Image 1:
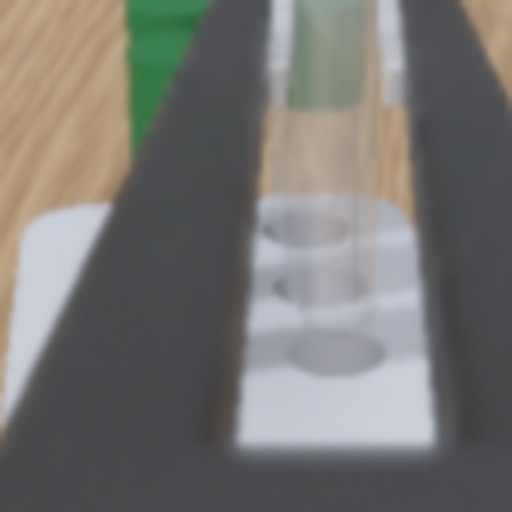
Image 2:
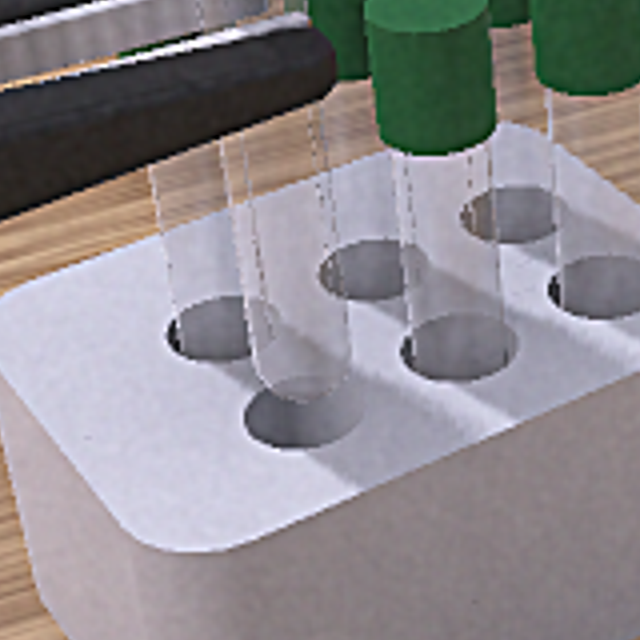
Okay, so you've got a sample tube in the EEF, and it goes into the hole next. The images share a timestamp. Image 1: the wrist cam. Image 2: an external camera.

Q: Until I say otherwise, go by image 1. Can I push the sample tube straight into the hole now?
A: Yes. It's lined up and straight, so push it straight in.
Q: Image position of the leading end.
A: (336, 333)
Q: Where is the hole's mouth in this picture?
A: (336, 353)
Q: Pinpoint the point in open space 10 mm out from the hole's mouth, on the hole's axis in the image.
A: (336, 269)
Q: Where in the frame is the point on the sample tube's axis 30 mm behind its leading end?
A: (335, 69)
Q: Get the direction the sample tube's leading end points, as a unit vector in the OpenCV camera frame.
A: [0.00, 0.95, 0.32]
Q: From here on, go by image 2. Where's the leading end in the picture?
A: (308, 390)
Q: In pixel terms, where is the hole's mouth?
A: (304, 412)
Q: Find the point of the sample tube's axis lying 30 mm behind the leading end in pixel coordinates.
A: (265, 94)
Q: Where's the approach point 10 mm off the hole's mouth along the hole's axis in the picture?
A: (291, 319)
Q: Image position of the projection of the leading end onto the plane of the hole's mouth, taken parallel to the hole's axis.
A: (310, 409)
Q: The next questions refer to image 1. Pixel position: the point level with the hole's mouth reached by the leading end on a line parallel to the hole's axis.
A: (336, 350)
